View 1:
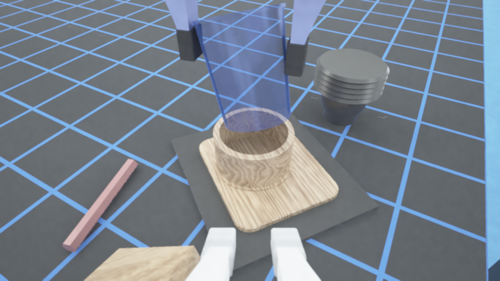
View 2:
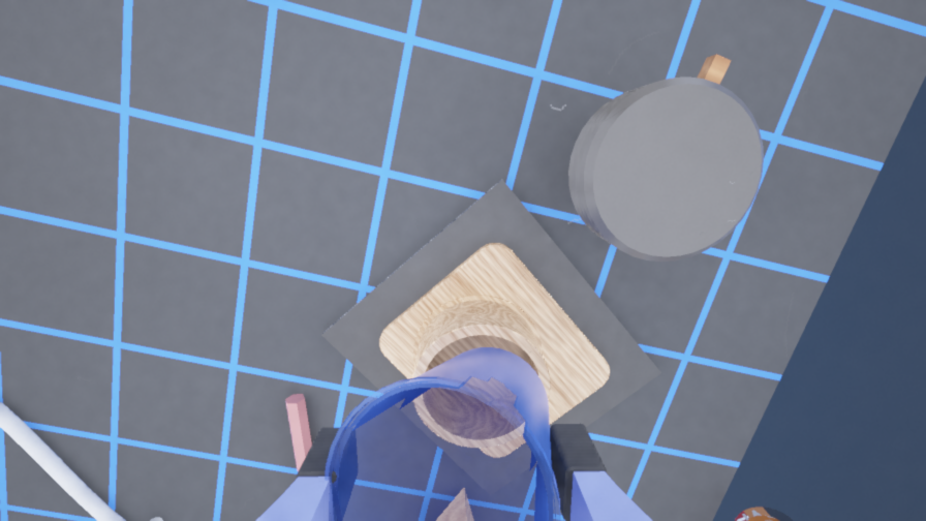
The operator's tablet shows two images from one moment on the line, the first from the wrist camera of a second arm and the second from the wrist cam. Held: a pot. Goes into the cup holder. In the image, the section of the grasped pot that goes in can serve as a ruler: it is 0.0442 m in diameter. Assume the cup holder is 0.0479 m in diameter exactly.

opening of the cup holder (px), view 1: (253, 130)
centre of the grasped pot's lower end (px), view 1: (257, 119)
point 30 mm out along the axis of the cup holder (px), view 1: (254, 93)
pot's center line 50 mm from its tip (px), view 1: (243, 41)
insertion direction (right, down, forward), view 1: [0.00, 0.74, 0.67]
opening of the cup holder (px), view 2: (481, 389)
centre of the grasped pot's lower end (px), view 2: (489, 405)
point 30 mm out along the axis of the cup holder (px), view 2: (486, 439)
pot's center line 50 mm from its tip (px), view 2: (453, 468)
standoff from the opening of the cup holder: 10.8 mm
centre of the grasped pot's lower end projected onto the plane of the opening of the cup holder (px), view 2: (487, 389)
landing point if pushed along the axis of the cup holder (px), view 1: (257, 131)
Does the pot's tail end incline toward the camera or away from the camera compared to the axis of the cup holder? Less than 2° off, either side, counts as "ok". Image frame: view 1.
away
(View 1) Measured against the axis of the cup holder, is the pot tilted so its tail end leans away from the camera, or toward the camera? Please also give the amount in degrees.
away, 19°
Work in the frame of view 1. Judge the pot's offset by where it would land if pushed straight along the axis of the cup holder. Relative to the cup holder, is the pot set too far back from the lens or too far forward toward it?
Too far forward toward the lens, 0.8 mm.
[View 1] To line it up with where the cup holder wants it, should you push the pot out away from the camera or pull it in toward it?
Push out
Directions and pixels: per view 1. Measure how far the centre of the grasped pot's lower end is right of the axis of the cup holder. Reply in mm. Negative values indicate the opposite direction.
+2.5
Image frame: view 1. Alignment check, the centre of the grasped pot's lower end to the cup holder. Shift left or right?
left
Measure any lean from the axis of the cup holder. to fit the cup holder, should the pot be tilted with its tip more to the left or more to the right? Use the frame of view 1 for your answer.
left
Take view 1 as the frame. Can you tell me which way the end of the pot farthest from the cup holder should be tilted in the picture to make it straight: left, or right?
Right
